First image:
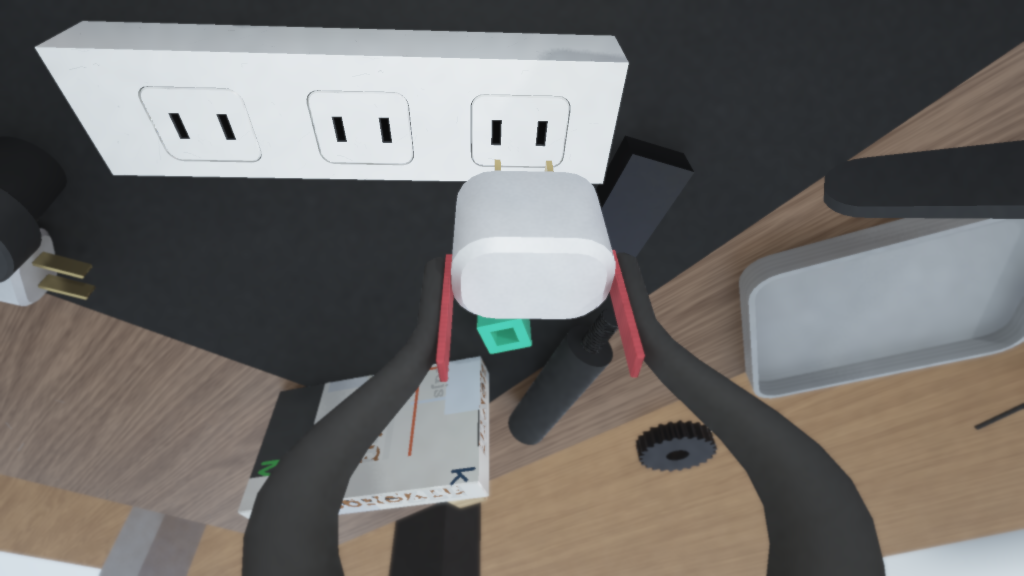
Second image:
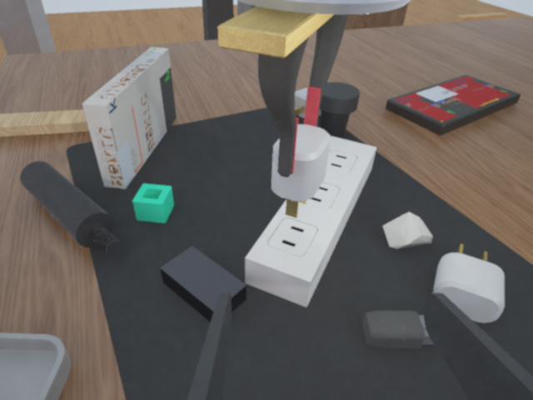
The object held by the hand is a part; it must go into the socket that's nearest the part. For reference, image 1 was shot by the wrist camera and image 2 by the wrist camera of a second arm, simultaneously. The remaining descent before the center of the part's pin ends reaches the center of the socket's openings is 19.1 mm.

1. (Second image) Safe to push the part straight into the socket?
Yes. It's lined up and straight, so push it straight in.
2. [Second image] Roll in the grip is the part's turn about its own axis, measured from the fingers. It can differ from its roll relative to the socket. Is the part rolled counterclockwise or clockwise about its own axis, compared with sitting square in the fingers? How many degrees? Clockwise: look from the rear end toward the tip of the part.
clockwise, 3°
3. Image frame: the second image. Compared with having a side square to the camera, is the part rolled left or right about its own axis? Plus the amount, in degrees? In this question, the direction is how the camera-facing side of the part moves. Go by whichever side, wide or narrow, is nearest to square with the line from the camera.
left, 18°
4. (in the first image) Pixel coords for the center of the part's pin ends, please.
[522, 170]
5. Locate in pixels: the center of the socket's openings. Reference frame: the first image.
[519, 133]
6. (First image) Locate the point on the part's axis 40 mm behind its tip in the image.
[532, 281]
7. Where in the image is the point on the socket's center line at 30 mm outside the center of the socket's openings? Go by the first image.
[524, 195]
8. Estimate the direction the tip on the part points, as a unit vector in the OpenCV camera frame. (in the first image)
[-0.01, -0.71, 0.70]
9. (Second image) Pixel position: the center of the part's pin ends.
[295, 209]
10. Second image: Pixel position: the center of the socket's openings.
[293, 236]
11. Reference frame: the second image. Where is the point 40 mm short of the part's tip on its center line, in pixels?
[302, 141]
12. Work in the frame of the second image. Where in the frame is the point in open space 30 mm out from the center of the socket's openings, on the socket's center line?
[297, 192]
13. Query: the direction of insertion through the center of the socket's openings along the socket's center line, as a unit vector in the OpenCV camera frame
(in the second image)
[-0.03, 0.79, 0.62]
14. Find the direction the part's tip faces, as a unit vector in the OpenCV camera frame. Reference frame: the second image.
[-0.03, 0.79, 0.61]
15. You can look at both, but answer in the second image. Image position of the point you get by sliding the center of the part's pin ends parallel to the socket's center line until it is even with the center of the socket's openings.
[293, 236]
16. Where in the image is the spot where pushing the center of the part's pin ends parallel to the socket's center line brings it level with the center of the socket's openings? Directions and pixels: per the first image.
[518, 133]
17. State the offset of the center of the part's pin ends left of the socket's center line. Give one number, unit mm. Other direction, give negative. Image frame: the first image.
0.0
